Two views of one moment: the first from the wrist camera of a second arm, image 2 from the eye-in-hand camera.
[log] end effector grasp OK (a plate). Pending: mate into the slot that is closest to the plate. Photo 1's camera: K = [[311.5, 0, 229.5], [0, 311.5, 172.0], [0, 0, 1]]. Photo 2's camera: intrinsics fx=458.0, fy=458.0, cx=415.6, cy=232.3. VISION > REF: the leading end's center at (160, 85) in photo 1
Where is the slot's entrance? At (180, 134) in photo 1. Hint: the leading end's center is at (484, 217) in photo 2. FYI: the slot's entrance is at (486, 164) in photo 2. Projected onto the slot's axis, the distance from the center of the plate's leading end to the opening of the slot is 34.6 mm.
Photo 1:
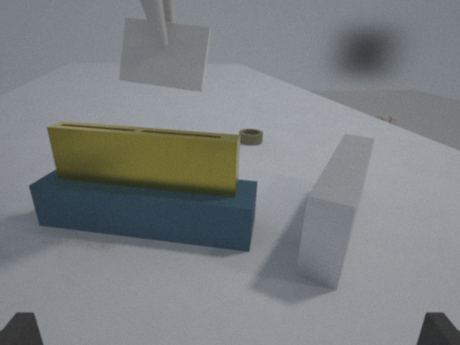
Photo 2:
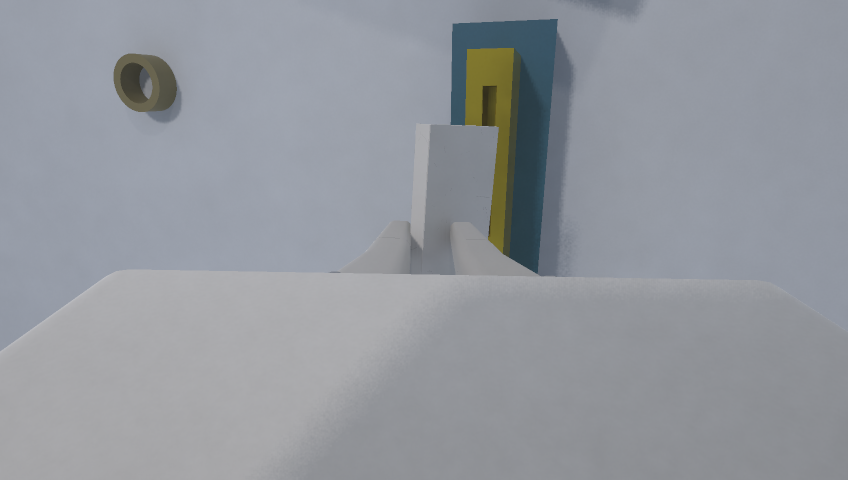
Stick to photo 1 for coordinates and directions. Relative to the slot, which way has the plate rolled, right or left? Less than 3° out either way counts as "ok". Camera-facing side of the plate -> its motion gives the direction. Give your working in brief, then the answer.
Across its leading end, its midline runs from (120, 80) to (201, 91)
Matched to the slot, that would run from (119, 80) to (202, 91)
So it's rolled about 2° left
Final answer: ok
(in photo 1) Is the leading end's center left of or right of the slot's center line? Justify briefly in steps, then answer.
Leading end at (160, 85), slot at (180, 134)
Gap along the axis ≈ 34.6 mm
Pushed straight in, it lands at (163, 134)
Its miss has a component of 17.6 px left
Scale that way ≈ 1.38 px/mm
Offset = 17.6 / 1.38 = 12.8 mm
Final answer: left
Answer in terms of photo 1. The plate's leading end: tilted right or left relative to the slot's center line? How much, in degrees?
left, 10°
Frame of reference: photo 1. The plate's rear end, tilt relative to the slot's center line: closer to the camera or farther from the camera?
farther
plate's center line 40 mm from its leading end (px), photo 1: (167, 25)
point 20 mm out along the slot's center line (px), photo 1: (179, 106)
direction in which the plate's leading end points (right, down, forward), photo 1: [-0.15, 0.98, 0.13]
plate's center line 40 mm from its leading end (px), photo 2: (418, 239)
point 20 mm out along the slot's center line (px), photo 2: (479, 173)
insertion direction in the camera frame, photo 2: [0.27, -0.29, 0.92]
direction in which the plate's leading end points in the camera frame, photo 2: [0.55, -0.17, 0.82]
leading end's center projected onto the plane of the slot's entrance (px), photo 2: (495, 195)
